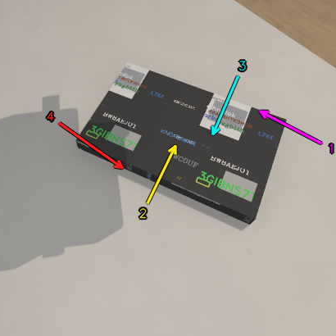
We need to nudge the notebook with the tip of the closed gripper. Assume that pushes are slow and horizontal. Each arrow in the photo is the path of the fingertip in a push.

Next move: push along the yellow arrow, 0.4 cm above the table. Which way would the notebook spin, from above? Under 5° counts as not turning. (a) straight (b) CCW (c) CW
a
